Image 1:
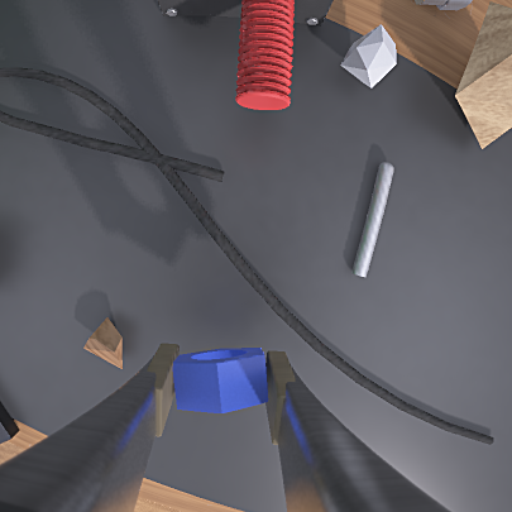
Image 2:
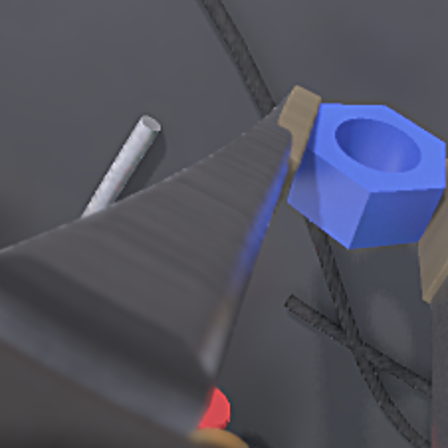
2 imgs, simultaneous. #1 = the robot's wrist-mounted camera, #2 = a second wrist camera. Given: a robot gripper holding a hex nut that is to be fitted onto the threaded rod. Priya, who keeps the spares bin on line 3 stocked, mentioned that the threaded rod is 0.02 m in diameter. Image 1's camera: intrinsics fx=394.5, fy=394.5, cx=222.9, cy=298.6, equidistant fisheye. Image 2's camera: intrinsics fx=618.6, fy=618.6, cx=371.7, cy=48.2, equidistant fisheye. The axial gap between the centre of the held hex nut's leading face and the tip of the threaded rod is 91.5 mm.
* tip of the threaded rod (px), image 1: (262, 103)
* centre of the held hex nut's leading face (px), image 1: (219, 354)
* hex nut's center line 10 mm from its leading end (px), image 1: (221, 381)
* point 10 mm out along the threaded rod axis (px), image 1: (261, 129)
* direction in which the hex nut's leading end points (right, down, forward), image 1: [-0.09, -1.00, 0.00]
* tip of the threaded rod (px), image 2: (203, 403)
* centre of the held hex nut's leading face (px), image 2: (358, 199)
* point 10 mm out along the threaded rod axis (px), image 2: (213, 384)
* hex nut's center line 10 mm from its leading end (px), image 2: (369, 167)
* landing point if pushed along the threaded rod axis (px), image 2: (228, 421)
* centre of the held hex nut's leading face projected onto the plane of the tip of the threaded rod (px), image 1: (236, 98)
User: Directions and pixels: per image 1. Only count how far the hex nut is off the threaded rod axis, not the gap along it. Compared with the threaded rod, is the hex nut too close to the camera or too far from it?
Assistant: Too close
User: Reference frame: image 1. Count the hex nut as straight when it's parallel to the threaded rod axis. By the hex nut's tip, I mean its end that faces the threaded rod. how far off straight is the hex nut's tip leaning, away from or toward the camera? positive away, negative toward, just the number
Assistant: +11.8°
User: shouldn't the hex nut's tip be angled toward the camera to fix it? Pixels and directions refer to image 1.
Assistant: yes
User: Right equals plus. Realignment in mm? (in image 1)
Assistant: 9.3 mm
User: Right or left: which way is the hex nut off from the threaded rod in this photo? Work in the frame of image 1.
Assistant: It's off to the left.
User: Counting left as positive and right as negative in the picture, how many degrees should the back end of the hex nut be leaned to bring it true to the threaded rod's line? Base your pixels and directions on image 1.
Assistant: 9.6°
